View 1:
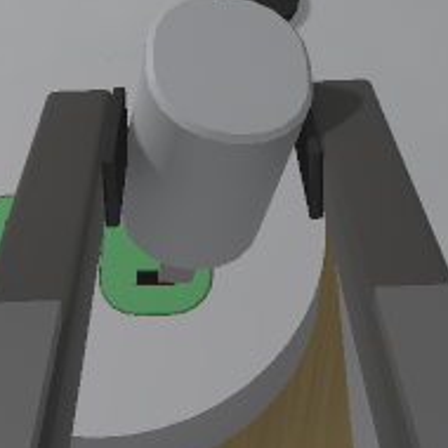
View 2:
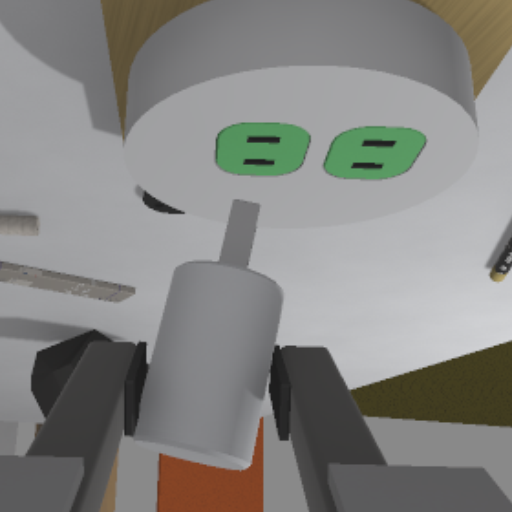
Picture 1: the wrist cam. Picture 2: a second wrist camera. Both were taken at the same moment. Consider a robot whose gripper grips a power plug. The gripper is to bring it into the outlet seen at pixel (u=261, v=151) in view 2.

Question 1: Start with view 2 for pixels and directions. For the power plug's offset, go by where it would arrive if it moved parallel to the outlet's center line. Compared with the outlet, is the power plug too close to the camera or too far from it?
Too close
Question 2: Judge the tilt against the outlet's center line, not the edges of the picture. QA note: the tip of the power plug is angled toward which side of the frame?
Right
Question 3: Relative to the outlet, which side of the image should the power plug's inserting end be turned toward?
Left
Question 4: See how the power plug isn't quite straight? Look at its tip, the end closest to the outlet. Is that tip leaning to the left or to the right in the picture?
Right
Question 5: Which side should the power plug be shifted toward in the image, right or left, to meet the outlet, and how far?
Right, 3.8 mm
